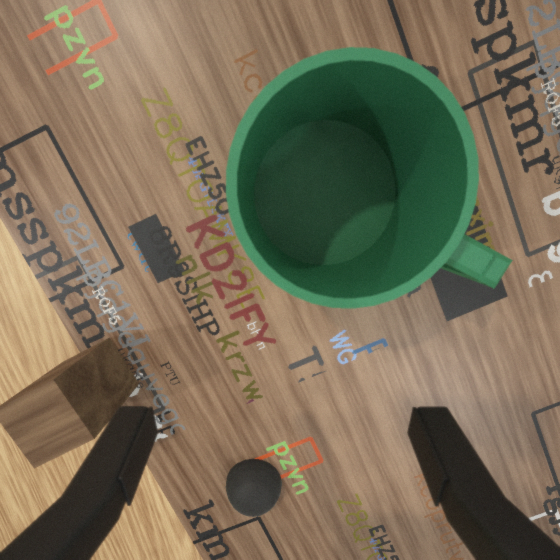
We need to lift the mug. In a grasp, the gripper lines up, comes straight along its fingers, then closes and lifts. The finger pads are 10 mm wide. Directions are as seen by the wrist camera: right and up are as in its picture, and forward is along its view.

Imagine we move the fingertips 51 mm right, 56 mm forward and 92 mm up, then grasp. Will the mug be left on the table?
No

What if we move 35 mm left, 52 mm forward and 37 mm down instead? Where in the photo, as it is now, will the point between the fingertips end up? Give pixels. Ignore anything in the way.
[197, 460]
